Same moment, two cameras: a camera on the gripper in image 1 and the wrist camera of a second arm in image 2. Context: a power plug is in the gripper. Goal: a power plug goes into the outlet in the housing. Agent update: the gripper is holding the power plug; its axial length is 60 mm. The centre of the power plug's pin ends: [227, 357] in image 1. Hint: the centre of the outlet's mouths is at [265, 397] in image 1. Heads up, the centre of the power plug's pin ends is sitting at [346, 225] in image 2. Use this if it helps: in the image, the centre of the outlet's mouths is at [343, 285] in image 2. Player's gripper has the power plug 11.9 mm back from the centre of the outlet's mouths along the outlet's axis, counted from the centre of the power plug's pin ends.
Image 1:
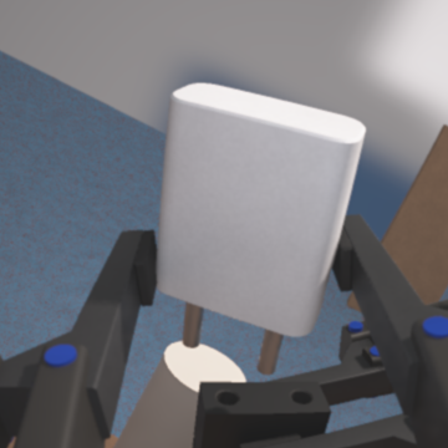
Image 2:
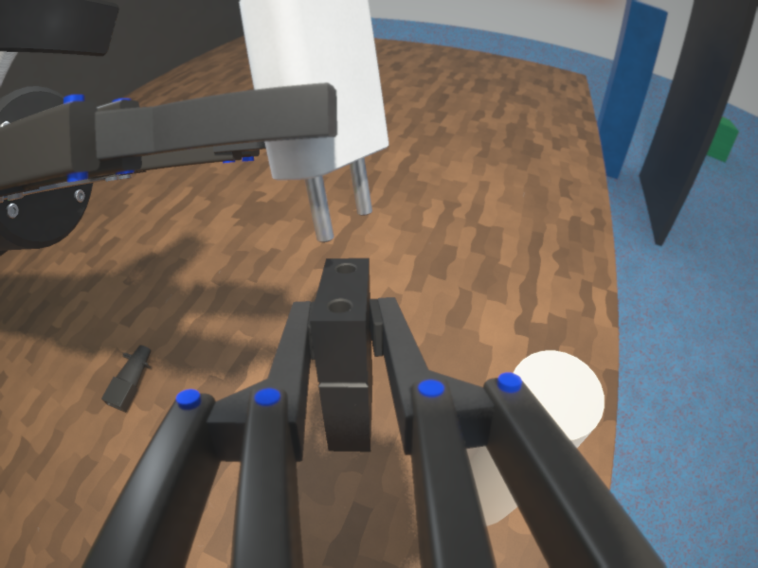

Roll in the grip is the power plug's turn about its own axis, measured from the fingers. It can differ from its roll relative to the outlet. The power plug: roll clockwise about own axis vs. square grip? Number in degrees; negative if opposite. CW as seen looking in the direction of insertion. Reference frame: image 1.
+23
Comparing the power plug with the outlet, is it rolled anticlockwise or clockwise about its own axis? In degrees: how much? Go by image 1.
clockwise, 29°
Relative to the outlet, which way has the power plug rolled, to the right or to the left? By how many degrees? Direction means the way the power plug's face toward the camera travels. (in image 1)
left, 29°
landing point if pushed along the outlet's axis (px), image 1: [221, 395]
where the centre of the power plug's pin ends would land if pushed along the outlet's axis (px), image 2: [348, 265]
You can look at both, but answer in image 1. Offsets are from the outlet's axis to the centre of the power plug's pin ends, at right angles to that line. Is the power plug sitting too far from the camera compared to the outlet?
No
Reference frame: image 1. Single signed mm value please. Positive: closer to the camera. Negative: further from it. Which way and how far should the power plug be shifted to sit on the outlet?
-2
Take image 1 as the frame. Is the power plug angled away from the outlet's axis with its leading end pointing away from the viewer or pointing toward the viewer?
away
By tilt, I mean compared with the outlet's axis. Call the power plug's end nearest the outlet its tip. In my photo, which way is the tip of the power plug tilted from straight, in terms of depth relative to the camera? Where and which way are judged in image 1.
Away from the camera
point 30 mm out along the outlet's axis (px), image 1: [286, 294]
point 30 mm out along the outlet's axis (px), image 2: [336, 169]
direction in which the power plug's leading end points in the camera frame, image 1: [-0.16, 0.89, 0.43]
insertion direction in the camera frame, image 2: [0.01, 0.87, 0.49]
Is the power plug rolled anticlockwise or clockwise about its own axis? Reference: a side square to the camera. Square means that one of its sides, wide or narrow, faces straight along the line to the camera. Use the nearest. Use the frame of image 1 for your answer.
clockwise
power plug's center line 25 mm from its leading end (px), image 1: [241, 269]
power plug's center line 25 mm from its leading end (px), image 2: [330, 132]
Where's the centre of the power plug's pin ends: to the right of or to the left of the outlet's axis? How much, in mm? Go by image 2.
right, 2 mm
